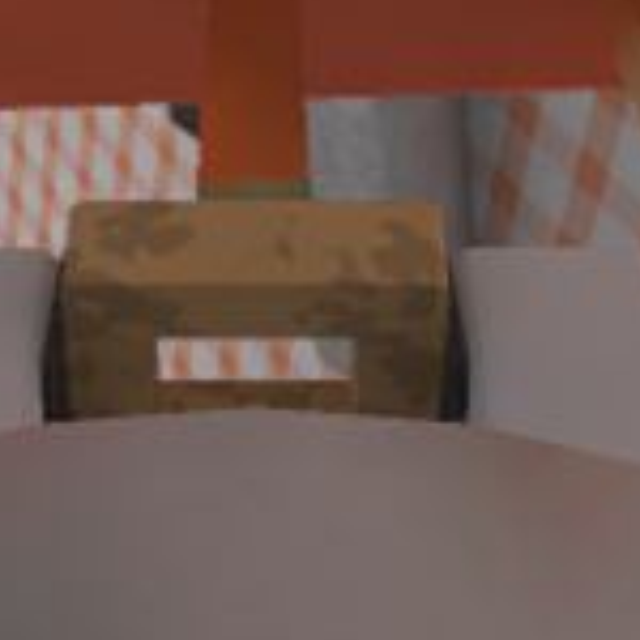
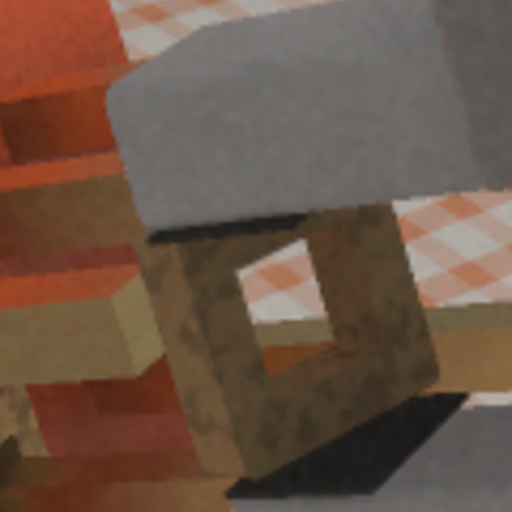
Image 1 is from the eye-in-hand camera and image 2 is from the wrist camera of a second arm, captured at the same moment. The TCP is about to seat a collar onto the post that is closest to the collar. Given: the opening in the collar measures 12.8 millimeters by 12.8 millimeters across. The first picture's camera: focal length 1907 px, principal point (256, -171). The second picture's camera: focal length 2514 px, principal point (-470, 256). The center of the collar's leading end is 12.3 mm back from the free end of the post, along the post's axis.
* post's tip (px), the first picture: (255, 233)
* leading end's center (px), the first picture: (255, 317)
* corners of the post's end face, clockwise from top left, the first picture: (196, 183), (310, 179), (313, 282), (201, 286)
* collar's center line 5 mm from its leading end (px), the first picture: (255, 381)
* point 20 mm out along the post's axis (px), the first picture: (255, 385)
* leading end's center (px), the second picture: (263, 306)
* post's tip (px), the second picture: (145, 318)
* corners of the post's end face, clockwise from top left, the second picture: (111, 297), (153, 262), (178, 339), (137, 376)
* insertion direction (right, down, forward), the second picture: [-0.68, 0.10, 0.73]
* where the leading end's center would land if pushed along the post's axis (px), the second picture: (146, 317)
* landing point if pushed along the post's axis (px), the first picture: (255, 230)
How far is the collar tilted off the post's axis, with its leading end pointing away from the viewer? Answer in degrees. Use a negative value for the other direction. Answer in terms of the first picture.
-22
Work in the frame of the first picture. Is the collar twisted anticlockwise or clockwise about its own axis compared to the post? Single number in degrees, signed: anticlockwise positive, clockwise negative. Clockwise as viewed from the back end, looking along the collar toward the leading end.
-2
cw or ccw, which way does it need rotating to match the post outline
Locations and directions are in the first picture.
ccw
